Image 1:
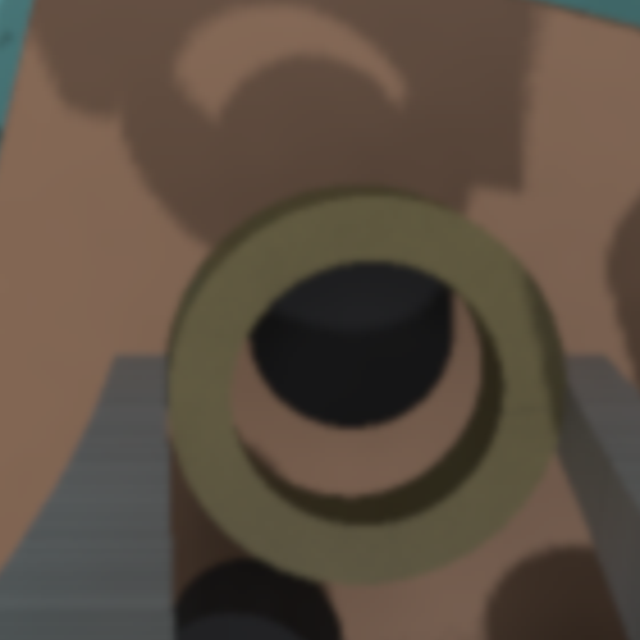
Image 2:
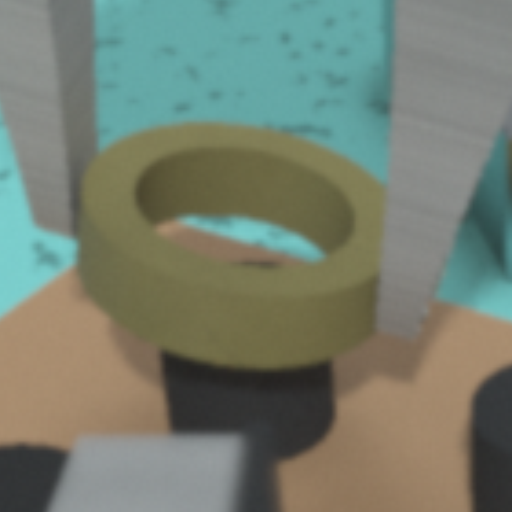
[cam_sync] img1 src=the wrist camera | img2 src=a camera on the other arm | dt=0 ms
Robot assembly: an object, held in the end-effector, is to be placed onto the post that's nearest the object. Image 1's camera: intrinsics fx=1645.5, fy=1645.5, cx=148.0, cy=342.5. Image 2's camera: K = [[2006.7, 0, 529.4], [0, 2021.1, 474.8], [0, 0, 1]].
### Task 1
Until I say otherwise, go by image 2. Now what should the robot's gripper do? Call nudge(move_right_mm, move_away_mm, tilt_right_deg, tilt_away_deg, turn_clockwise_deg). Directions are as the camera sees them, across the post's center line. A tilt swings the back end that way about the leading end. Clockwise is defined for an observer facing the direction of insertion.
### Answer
nudge(0.5, 3.0, -12, 3, 0)
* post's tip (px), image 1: (349, 330)
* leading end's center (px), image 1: (352, 371)
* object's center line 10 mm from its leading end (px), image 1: (366, 393)
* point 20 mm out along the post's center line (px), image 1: (338, 377)
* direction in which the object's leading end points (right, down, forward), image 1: [-0.03, -0.21, 0.98]
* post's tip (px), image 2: (242, 305)
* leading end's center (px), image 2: (235, 275)
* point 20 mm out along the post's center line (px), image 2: (229, 175)
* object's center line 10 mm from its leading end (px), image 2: (245, 211)
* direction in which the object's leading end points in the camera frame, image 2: [-0.21, 0.77, 0.60]
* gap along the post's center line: 6.7 mm
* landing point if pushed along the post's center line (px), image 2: (239, 318)
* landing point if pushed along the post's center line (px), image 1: (355, 356)
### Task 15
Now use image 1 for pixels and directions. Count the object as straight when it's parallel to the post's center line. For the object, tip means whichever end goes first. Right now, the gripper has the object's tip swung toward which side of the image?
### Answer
Left
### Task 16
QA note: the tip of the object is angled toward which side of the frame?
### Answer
Left
